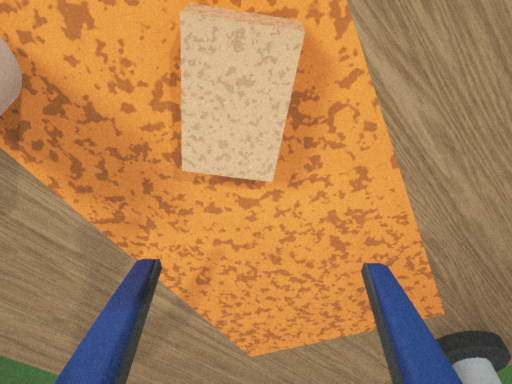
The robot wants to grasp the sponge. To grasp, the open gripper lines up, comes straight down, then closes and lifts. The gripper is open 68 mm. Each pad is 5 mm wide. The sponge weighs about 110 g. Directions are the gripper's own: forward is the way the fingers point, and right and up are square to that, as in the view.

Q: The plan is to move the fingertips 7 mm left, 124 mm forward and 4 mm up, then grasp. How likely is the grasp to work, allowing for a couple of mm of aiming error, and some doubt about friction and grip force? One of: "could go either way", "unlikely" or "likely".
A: unlikely

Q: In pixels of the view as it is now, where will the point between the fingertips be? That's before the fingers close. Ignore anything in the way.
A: (252, 103)

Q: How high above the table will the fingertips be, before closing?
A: -2 mm

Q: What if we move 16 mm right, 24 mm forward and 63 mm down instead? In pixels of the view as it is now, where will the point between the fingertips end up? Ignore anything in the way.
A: (289, 303)

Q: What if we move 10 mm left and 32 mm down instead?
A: (234, 314)
